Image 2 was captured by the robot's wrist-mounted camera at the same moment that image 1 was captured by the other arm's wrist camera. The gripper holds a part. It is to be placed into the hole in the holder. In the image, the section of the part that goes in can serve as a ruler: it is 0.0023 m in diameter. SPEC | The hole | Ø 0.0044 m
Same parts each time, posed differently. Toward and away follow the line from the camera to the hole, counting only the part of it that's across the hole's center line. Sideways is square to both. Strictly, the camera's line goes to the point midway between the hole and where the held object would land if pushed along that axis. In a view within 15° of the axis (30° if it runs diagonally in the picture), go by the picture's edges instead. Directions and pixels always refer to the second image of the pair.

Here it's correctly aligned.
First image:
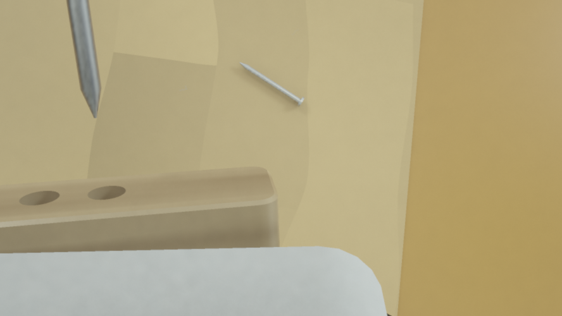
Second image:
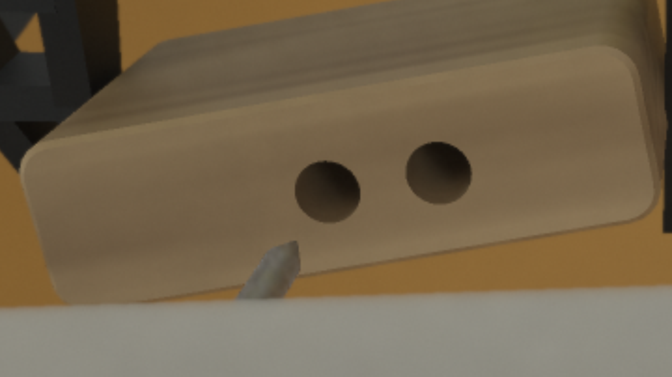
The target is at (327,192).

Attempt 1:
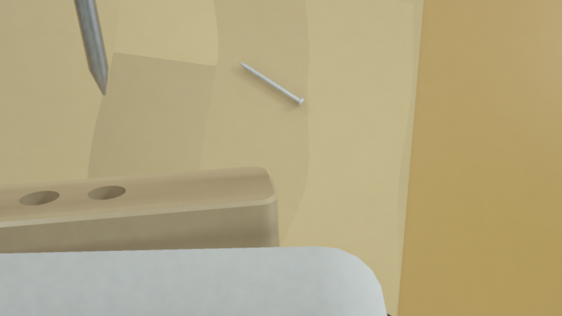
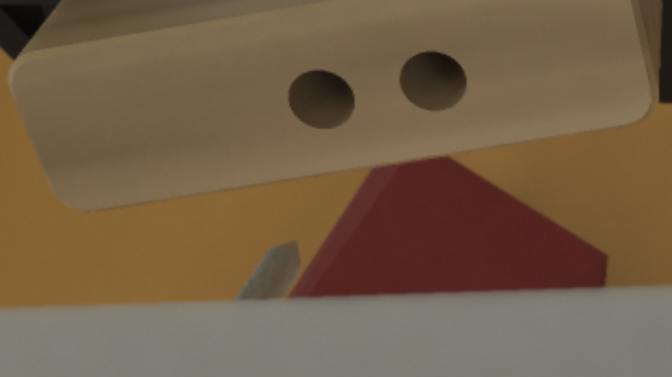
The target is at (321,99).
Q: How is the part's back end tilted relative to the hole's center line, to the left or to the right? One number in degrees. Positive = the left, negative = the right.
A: 5
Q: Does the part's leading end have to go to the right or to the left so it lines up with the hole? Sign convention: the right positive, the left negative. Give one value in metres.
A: -0.0018
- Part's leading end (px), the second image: (295,243)
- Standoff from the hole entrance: 0.0109 m

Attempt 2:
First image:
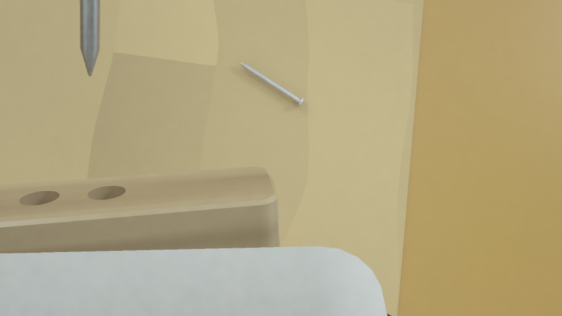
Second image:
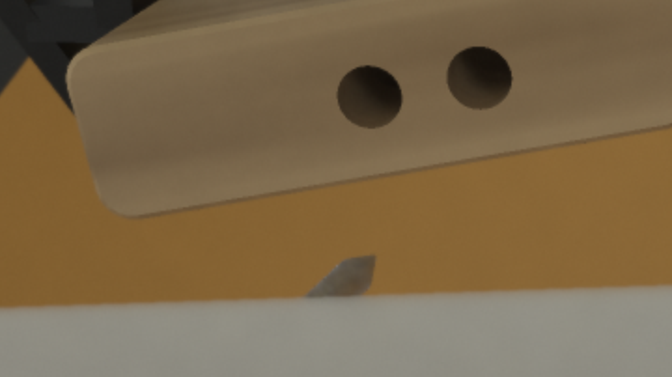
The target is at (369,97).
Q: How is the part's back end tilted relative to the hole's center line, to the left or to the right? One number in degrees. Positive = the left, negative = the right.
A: 9
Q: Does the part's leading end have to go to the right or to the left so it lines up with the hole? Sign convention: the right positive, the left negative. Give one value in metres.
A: -0.0024
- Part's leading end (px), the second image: (373,257)
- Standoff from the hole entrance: 0.0127 m

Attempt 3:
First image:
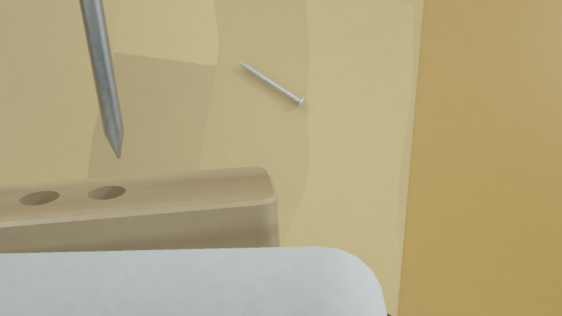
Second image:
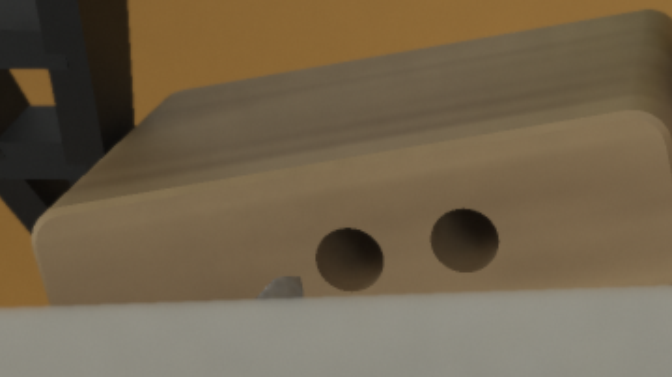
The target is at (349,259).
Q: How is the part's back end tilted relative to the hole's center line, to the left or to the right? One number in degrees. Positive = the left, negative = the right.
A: 3
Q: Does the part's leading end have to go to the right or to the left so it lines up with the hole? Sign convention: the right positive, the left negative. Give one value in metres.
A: 0.0022
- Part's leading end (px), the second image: (298,278)
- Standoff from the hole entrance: 0.0045 m

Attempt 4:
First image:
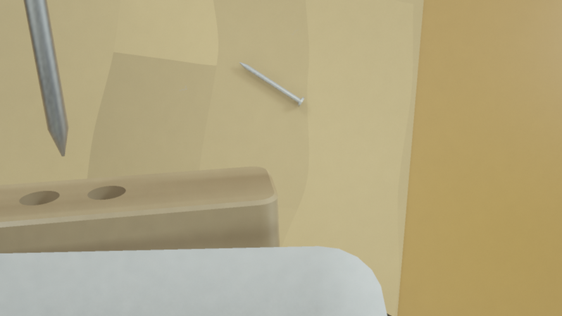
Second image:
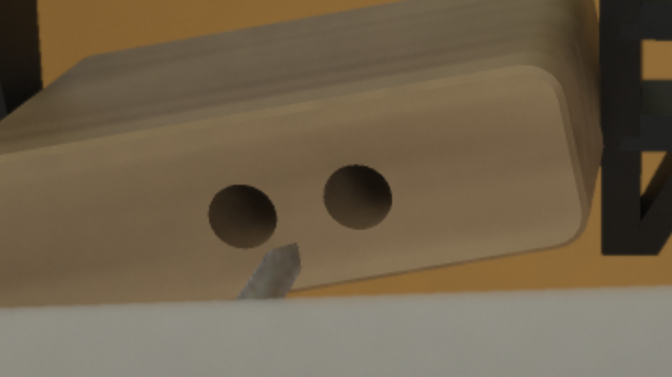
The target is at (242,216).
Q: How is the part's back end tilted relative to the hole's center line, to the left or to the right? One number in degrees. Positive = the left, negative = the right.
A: 0
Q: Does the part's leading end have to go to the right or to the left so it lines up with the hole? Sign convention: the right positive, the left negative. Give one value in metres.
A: -0.0044
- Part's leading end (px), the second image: (295,245)
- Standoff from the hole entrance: 0.0047 m
